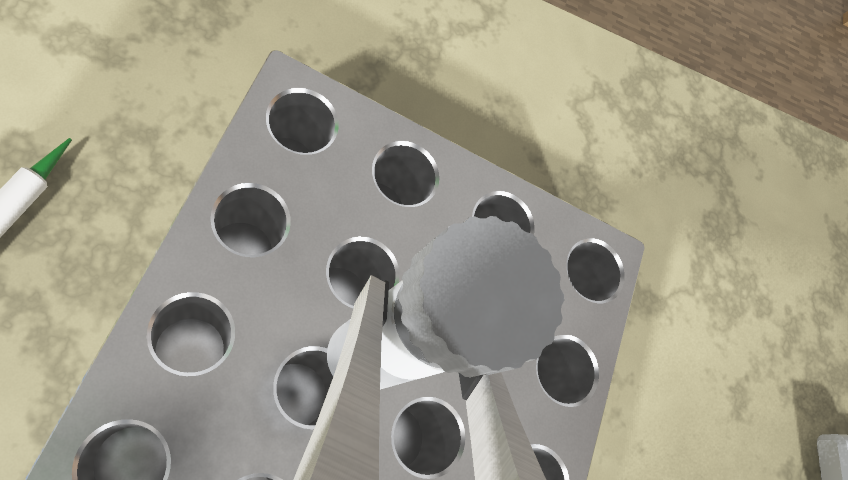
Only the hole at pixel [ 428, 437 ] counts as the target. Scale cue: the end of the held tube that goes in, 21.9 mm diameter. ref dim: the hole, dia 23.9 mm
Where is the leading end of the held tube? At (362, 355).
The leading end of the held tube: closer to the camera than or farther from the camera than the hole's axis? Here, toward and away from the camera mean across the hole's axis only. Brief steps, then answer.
Leading end at (362, 355), hole at (428, 437)
Gap along the axis ≈ 23.4 mm
Pushed straight in, it lands at (345, 364)
Its miss has a component of 68.4 px closer to the camera
Scale that way ≈ 2.9 px/mm
Offset = 68.4 / 2.9 = 23.6 mm
=> Closer

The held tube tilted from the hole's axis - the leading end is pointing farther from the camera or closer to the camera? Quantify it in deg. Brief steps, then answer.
If it were straight, the held tube would be seen about 16° from end-on
It's seen about 16° from end-on
Its rear end leans 16 - 16 = 0°
=> 0°
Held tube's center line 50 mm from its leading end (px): (414, 329)
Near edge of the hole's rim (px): (395, 445)
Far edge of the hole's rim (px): (461, 429)
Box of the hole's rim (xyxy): [394, 400, 462, 474]
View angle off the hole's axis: 19°
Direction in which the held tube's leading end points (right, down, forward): [-0.32, 0.28, 0.91]
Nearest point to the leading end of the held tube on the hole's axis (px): (454, 436)
